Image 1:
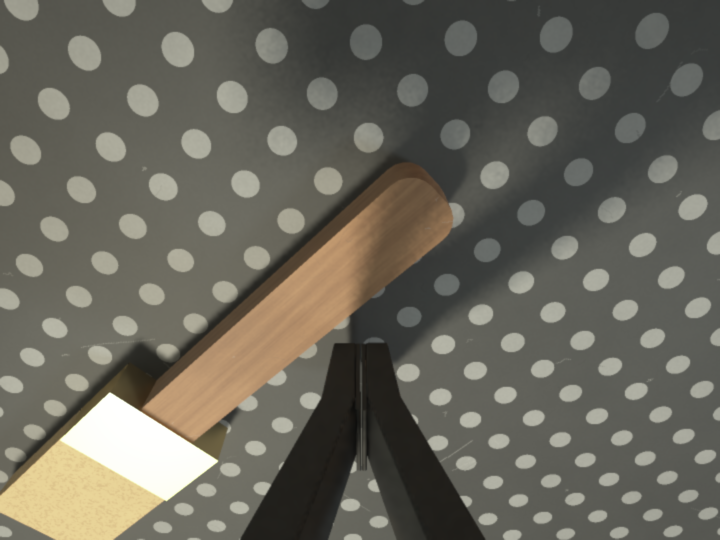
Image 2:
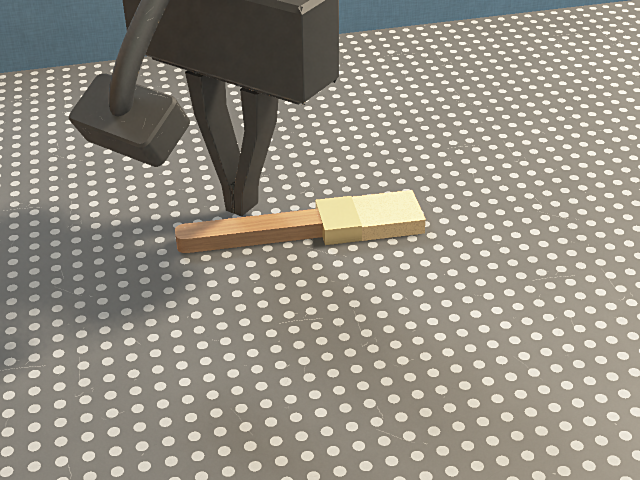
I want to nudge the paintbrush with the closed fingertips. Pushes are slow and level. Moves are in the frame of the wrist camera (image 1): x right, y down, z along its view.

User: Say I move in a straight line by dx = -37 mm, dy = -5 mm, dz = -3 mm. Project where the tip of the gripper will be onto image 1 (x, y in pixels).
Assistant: (226, 354)

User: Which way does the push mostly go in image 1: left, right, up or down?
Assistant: left

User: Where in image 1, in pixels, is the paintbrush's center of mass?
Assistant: (177, 408)

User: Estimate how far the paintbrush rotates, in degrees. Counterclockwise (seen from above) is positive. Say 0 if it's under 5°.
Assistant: 17

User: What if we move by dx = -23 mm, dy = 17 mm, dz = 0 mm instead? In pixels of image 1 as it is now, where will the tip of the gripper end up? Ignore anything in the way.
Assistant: (278, 435)
